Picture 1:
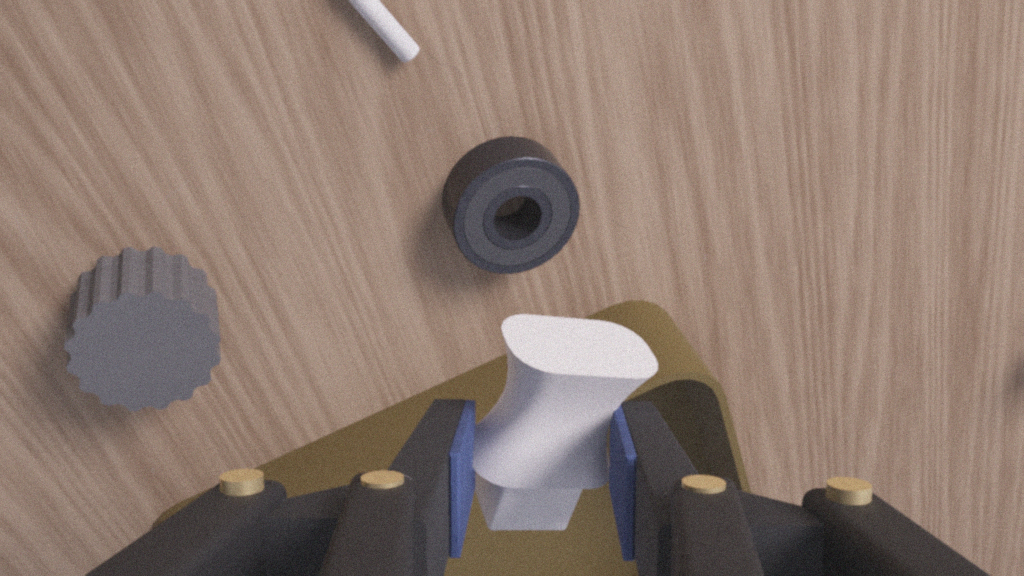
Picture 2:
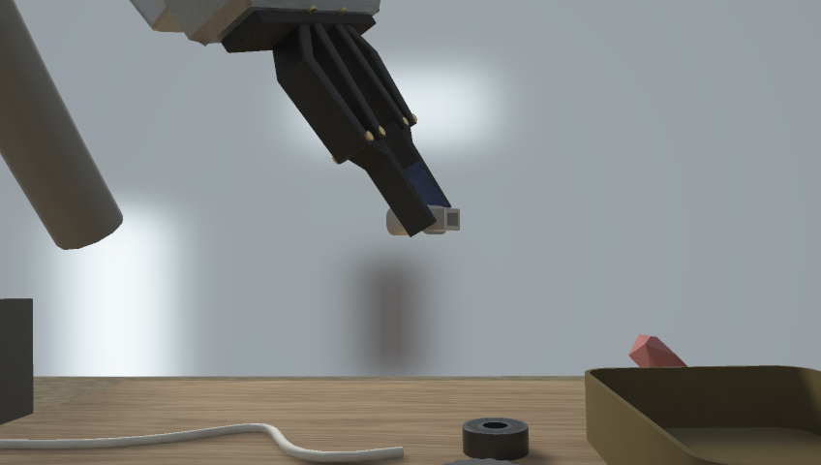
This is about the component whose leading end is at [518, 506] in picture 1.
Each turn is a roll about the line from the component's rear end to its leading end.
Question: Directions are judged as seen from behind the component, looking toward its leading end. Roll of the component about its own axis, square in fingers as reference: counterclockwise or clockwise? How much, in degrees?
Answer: 19 degrees counterclockwise

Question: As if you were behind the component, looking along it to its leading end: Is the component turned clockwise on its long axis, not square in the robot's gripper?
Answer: no

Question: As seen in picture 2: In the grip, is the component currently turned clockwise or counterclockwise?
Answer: clockwise
